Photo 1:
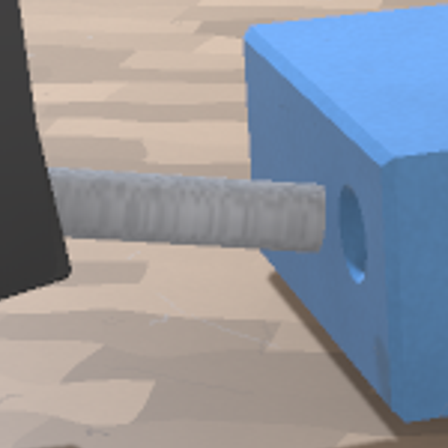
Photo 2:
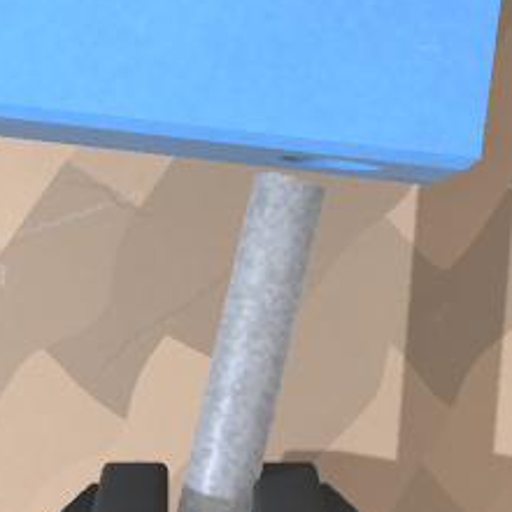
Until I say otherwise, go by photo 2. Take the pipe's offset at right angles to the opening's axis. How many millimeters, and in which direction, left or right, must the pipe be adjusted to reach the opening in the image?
3.0 mm, right
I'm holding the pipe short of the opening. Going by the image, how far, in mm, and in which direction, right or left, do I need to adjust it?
3.0 mm, right
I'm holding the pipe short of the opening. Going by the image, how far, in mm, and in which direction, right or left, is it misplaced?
3.0 mm, left
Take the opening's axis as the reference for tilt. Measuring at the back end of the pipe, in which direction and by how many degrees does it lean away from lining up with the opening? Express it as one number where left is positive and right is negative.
+6°
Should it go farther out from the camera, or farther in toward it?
Farther out from the camera, 0.9 mm.
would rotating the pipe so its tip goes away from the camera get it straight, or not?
no
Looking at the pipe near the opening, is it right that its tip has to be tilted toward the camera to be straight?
Yes
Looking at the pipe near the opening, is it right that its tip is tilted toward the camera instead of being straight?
No
